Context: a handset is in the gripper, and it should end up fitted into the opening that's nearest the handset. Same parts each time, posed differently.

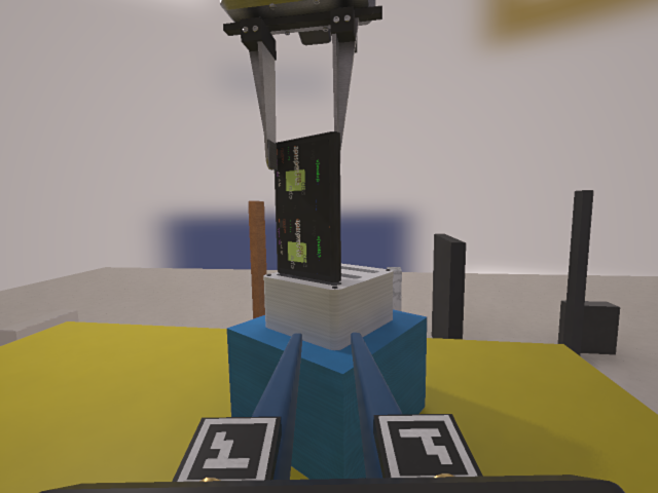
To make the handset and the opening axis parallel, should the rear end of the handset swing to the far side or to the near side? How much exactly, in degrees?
0°
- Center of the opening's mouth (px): [307, 278]

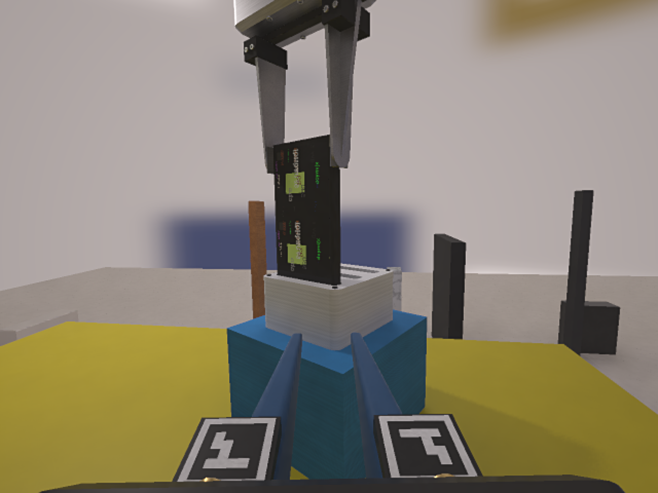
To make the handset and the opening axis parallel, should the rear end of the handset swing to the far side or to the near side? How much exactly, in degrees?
0°
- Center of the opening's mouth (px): [307, 278]
